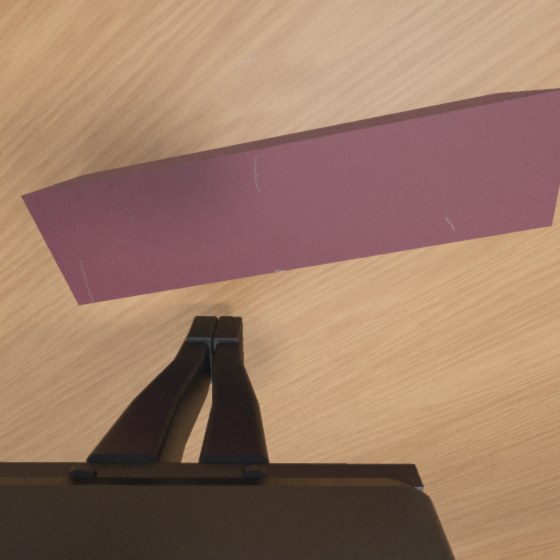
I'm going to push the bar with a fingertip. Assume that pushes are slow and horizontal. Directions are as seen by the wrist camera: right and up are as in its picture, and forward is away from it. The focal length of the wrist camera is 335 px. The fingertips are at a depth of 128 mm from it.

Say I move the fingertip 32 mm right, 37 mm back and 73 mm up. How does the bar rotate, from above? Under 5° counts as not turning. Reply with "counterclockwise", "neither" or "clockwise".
clockwise
